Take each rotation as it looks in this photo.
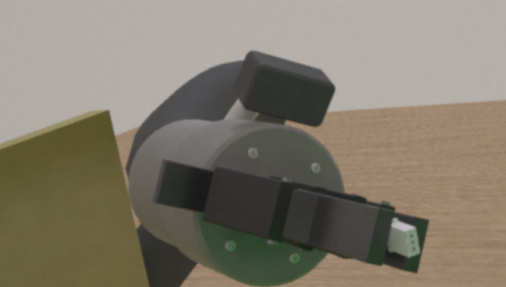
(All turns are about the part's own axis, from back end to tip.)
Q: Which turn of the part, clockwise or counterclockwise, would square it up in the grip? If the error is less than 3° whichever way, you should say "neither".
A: clockwise

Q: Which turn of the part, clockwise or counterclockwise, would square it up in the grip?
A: clockwise
